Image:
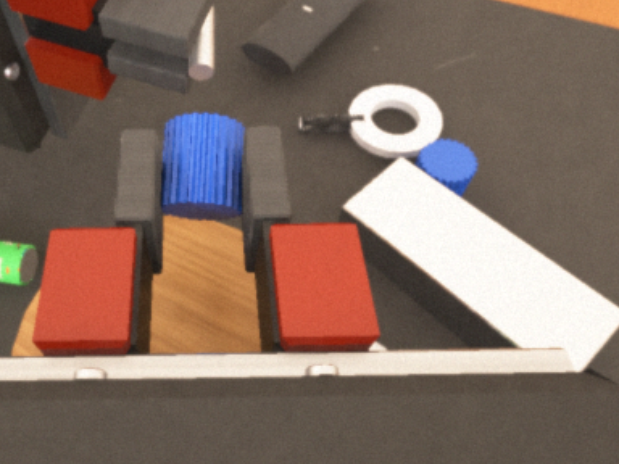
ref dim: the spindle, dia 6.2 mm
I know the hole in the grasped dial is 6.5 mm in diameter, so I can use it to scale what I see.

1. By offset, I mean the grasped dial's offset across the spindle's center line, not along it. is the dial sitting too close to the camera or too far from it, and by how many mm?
too far from the camera, 1.3 mm
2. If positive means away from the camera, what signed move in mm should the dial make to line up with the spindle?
-1.3 mm
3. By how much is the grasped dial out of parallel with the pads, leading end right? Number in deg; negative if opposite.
4.2
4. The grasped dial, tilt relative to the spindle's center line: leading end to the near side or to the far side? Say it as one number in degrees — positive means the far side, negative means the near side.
-12.9
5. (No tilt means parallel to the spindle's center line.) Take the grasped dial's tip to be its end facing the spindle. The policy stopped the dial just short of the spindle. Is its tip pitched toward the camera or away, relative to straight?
Its tip is pitched toward the camera.
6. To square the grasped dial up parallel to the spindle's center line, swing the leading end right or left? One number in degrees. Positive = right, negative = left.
-2.6
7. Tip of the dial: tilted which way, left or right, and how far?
2.6° to the right
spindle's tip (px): (200, 72)
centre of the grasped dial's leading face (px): (204, 128)
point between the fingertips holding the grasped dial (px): (201, 162)
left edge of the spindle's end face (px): (188, 72)
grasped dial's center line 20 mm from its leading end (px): (200, 211)
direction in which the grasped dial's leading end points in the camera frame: [0.06, -0.97, 0.26]
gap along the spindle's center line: 16.1 mm
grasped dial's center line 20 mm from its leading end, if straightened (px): (204, 204)
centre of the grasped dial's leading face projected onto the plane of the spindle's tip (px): (205, 75)
